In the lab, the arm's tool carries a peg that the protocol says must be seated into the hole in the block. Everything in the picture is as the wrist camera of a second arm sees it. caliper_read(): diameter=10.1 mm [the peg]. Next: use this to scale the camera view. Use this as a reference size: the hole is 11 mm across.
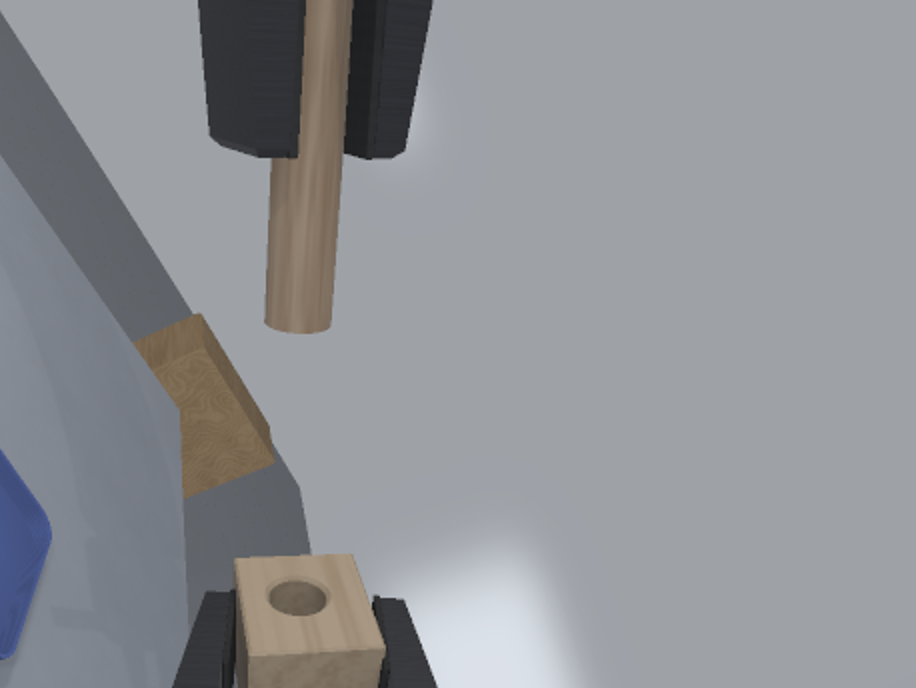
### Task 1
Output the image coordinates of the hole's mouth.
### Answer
(297, 594)
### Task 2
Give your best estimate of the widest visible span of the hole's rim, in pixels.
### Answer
58 px
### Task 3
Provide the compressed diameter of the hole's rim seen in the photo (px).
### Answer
35 px
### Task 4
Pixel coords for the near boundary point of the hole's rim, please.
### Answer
(296, 613)
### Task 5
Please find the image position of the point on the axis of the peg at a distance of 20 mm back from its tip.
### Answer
(305, 193)
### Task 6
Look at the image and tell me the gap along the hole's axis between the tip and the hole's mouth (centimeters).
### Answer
5.42 cm
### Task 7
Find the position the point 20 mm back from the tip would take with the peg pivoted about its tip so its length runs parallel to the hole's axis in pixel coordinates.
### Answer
(305, 193)
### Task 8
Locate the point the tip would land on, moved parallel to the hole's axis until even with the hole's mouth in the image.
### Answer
(280, 605)
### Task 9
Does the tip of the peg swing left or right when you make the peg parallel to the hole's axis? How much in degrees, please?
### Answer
0°
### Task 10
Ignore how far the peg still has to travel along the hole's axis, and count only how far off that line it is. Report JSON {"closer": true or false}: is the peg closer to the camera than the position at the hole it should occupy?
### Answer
{"closer": true}
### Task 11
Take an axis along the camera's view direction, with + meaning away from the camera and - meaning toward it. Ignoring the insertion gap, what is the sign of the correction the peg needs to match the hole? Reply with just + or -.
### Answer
+
